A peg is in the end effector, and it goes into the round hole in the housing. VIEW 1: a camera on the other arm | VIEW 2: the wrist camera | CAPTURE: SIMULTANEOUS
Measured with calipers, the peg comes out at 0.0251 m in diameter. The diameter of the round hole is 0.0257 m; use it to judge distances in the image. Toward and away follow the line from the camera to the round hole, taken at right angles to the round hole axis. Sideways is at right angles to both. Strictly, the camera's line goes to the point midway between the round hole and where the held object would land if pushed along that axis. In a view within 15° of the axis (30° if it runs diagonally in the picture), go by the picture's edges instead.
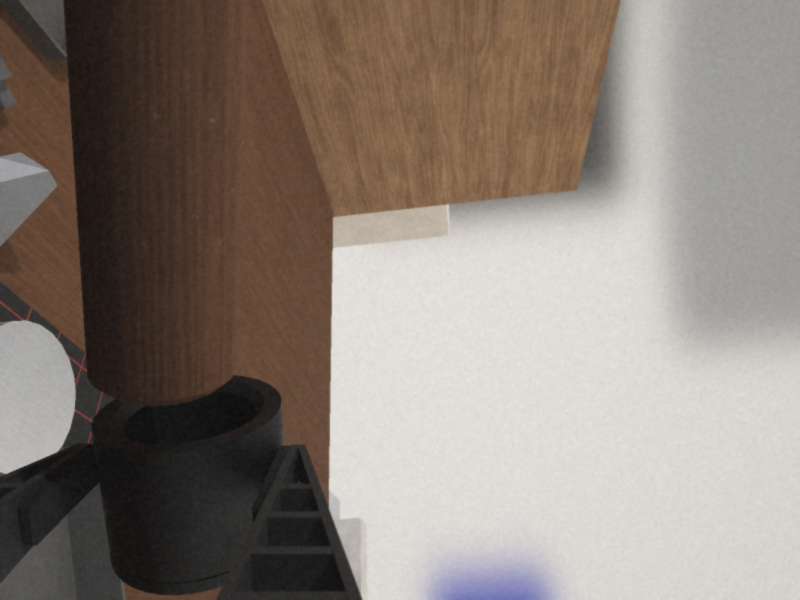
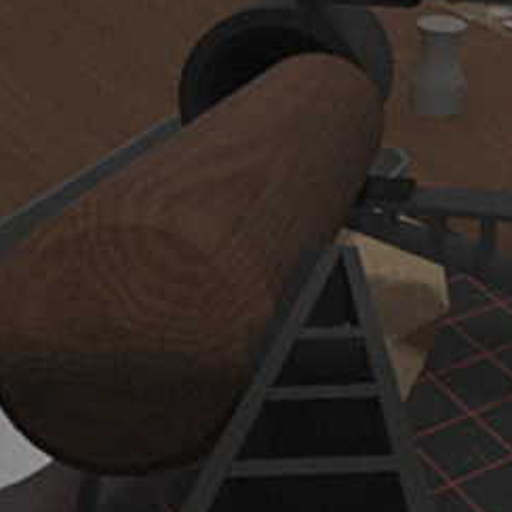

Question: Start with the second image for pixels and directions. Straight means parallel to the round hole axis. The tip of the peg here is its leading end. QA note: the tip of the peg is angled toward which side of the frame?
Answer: Left
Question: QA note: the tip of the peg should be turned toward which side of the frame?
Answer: Right
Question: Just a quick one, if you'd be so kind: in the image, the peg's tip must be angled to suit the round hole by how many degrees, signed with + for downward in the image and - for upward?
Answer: -6°
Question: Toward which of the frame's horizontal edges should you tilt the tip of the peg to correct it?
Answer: Toward the top edge
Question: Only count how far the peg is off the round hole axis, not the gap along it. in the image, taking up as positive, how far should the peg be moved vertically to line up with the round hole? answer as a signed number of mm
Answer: +0.7 mm
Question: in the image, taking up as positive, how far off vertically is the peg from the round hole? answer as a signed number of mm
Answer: -0.7 mm
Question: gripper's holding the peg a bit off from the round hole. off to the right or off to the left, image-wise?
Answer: to the right
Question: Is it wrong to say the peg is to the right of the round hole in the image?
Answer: No
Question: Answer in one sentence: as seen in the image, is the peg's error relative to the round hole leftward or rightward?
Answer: Its error is rightward.
